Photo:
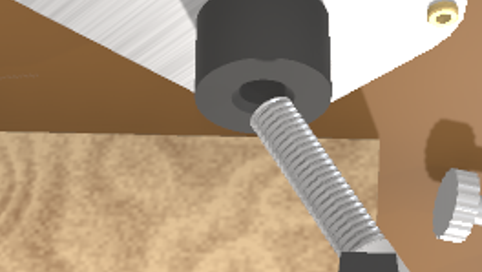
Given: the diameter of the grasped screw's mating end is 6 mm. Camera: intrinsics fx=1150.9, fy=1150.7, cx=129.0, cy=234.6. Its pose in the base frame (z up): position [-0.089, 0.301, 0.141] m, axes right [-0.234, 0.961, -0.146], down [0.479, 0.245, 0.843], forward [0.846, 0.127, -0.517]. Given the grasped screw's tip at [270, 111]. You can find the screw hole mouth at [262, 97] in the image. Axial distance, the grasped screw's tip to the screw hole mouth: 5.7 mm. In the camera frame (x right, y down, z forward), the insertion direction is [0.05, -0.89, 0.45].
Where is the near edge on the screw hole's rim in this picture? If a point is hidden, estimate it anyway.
[262, 84]

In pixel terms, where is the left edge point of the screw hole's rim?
[239, 98]

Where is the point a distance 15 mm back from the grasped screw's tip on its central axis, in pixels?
[331, 202]

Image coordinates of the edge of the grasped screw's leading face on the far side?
[270, 124]

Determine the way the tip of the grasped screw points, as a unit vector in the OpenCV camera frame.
[-0.44, -0.77, 0.46]

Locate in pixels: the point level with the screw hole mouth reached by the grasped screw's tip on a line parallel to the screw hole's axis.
[269, 74]

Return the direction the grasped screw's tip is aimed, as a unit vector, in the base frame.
[0.12, -0.55, -0.83]

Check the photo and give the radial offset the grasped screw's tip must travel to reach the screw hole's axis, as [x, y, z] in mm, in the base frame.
[5.3, 0.9, -0.4]

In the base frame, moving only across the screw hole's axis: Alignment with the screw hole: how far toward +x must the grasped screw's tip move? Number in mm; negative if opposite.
+5

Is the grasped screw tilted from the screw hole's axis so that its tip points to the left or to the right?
left

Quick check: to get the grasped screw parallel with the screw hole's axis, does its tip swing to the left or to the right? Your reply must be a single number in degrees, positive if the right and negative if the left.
+29

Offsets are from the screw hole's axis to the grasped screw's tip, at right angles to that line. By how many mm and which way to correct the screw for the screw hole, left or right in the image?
1 mm left

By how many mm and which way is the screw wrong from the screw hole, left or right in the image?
1 mm right

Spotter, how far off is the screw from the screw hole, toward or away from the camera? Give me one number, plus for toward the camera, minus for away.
+5 mm

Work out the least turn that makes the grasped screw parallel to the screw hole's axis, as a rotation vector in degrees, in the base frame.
[27, 10, -3]
